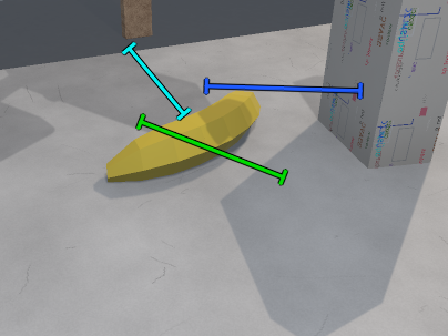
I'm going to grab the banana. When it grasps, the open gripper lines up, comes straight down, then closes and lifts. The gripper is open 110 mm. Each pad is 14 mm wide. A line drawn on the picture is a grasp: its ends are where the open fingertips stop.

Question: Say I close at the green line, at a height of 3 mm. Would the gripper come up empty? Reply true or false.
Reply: false
